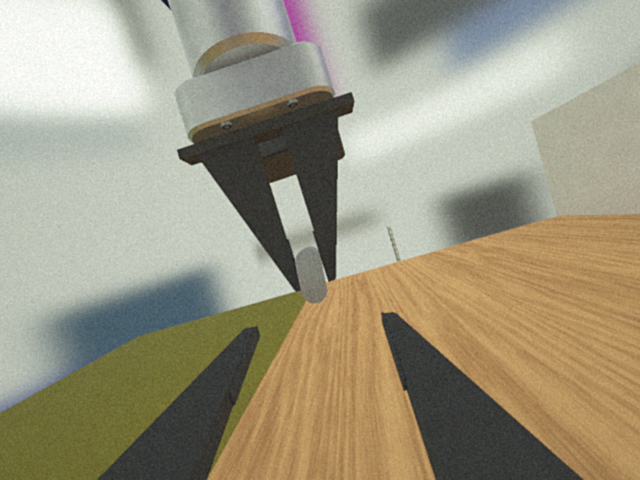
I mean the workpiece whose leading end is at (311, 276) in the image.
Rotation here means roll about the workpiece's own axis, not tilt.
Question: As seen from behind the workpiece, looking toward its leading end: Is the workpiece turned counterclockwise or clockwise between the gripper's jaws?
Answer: Counterclockwise
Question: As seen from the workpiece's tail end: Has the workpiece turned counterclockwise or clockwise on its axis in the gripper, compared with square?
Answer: Counterclockwise
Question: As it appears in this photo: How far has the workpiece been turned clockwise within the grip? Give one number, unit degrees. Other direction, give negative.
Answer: 5
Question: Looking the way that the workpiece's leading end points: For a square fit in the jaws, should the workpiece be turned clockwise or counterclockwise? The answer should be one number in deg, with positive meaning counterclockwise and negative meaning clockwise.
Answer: -5
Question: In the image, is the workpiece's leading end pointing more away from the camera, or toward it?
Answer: Toward
